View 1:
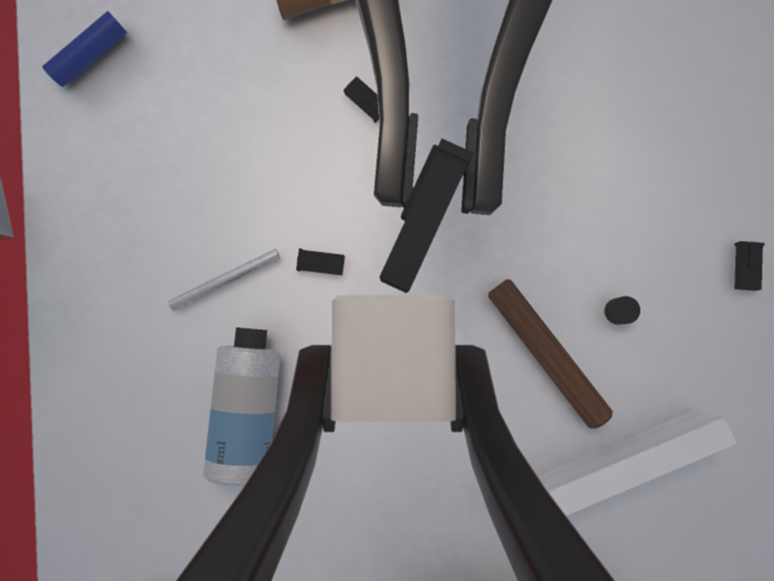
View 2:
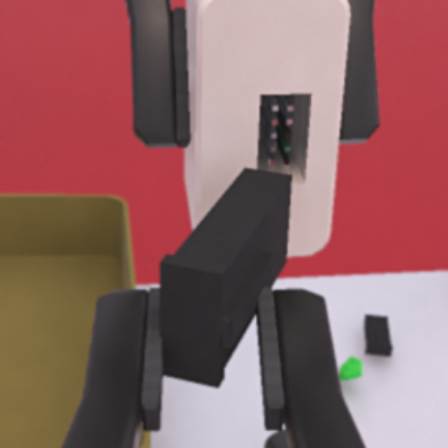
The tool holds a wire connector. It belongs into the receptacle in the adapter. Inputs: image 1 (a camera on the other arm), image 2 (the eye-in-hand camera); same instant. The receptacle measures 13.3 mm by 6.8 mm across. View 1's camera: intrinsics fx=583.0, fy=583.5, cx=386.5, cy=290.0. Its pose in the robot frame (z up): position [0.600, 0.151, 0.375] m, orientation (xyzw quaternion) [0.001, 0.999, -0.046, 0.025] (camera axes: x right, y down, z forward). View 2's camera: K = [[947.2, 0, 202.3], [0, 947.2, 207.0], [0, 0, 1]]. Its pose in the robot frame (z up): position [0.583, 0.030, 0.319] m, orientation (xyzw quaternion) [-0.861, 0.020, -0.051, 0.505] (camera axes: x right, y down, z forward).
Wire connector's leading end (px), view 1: (393, 286)
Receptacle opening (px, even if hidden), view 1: (381, 302)
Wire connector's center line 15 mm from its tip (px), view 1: (424, 219)
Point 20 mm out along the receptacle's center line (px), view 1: (381, 197)
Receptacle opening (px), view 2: (283, 140)
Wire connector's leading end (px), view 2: (266, 214)
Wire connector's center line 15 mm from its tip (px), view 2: (231, 265)
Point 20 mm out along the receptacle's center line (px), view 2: (311, 212)
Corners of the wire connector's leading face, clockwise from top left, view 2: (245, 166), (293, 174), (287, 261), (241, 252)
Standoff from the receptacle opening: 3.7 mm
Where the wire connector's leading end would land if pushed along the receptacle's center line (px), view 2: (262, 201)
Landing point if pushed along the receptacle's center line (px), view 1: (393, 304)
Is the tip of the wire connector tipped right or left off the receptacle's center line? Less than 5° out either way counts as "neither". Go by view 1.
Left
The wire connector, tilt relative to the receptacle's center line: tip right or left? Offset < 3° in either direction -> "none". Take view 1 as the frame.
Left
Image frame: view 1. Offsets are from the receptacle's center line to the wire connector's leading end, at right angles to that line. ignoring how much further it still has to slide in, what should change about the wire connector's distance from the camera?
make it closer
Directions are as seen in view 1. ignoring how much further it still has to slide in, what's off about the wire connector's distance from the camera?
it's too far
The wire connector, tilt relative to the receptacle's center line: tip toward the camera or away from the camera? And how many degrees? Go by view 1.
2.8° away
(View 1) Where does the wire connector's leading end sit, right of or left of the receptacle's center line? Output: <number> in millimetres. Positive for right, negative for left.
2.3
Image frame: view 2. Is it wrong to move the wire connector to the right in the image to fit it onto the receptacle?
No
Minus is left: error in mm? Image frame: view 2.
-5.3 mm
